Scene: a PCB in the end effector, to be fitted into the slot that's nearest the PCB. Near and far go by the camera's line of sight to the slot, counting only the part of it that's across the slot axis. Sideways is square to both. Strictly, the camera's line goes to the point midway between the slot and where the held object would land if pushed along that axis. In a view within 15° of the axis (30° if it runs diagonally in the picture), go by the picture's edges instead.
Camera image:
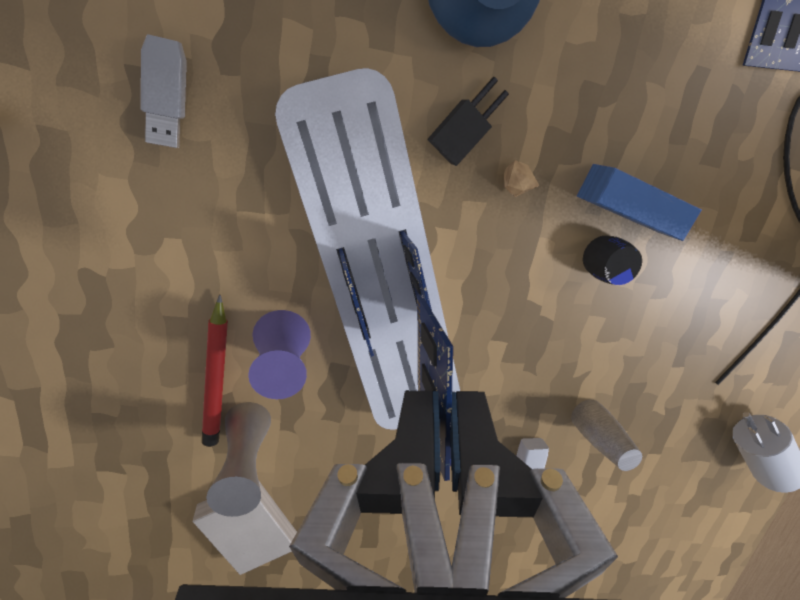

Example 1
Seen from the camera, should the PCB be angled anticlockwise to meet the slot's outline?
Yes
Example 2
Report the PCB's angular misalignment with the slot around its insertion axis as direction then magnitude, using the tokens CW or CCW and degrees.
CW 12
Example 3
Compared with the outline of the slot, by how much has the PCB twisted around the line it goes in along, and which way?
Clockwise, 12°.
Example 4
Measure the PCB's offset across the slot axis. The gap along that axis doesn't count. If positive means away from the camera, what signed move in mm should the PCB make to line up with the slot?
+2.9 mm
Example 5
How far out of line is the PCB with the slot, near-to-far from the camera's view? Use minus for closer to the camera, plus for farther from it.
-2.9 mm
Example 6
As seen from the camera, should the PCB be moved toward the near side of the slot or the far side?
far
